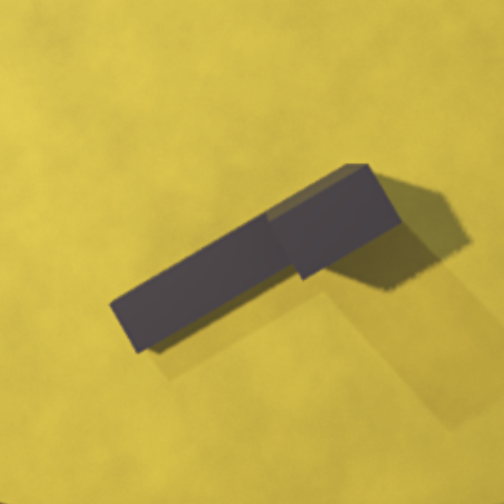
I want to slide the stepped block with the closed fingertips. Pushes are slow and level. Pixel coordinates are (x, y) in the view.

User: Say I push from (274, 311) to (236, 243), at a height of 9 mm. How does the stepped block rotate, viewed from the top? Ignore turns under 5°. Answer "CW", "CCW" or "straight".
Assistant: CW
